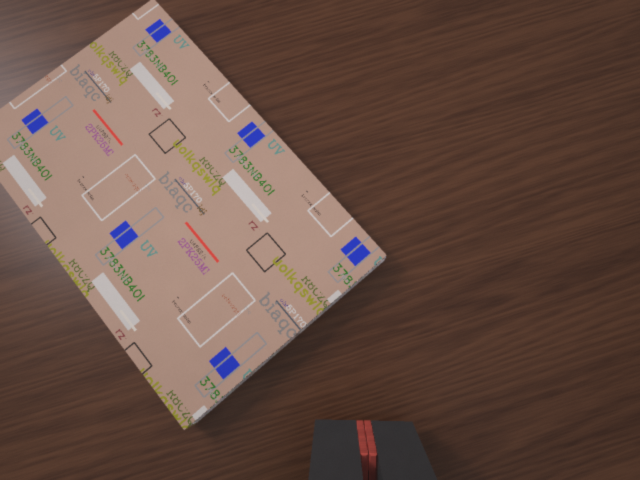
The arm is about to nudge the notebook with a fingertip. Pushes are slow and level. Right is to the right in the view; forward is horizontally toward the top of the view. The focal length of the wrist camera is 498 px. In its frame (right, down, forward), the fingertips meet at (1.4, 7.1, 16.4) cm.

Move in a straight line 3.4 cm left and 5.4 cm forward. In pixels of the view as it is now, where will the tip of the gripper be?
(265, 293)

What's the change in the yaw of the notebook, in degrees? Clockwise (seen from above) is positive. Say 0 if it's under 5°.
0
